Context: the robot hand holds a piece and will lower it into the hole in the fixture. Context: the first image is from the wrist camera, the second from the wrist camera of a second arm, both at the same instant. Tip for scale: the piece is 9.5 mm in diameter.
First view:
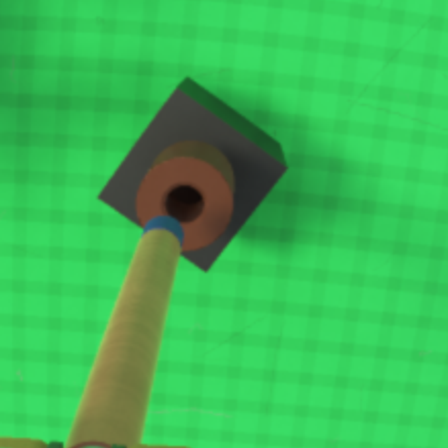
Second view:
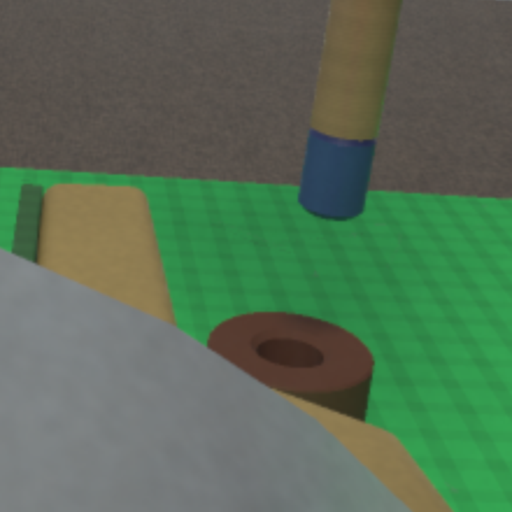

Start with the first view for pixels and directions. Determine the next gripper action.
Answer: Shift the piece 3 mm right and 2 mm up in the image. Then slide it straight in.
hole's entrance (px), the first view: (184,205)
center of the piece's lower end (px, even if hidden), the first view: (163,234)
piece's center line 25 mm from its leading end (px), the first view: (153,267)
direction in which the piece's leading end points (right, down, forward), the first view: [-0.05, -0.47, 0.88]
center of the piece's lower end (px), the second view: (329,210)
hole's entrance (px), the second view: (291,347)
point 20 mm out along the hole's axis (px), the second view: (308,224)
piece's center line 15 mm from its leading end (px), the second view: (347,110)
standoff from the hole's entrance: 24 mm
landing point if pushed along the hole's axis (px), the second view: (308,358)
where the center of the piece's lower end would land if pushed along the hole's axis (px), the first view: (171,211)
